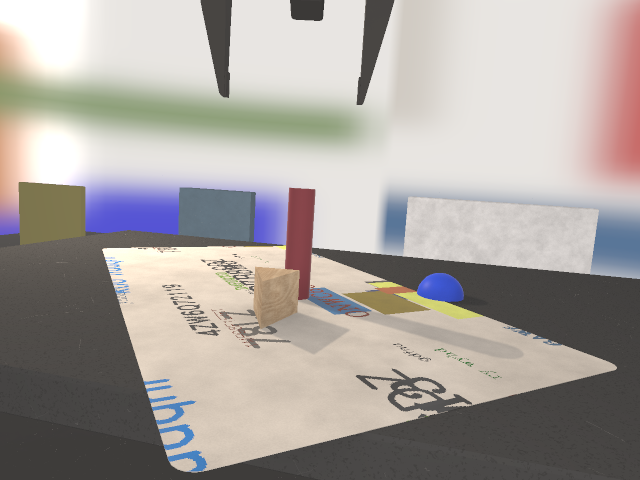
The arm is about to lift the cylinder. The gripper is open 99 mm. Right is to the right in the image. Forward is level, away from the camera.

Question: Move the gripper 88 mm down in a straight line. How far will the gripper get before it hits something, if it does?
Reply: All the way
